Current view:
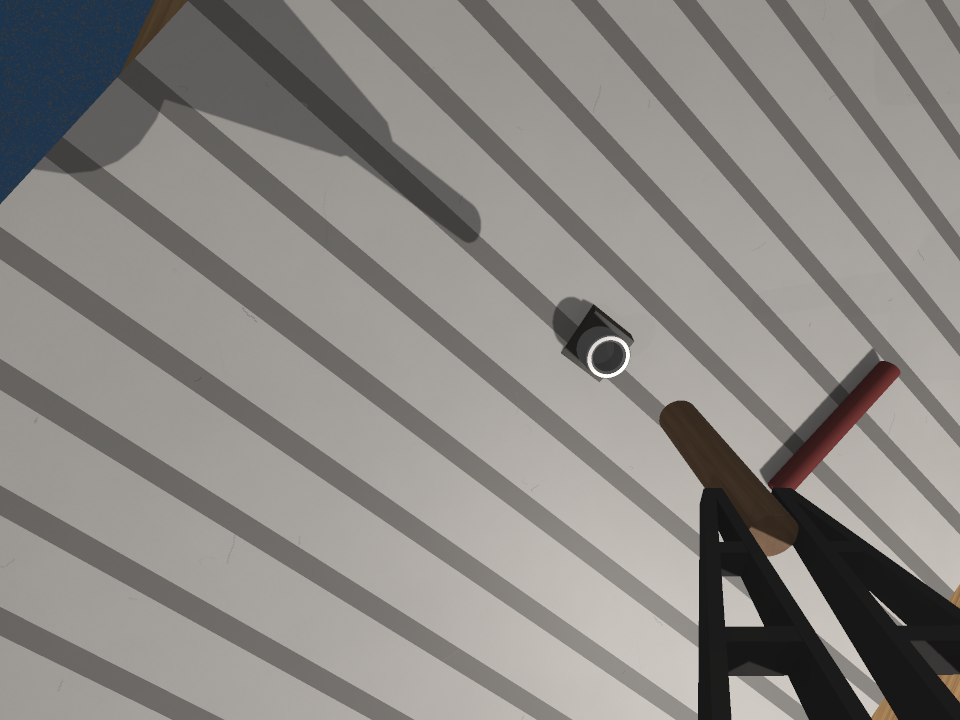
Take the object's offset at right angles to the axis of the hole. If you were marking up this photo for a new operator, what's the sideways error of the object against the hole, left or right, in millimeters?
Right, 1.0 mm
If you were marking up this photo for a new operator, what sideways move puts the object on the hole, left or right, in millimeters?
Left, 1.0 mm
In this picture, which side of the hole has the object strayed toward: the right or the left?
It has strayed toward the right.
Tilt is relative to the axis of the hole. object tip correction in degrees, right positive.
-4
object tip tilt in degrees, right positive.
4
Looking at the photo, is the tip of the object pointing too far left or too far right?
It's pointing too far right.
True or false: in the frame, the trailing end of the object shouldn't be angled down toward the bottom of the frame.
True
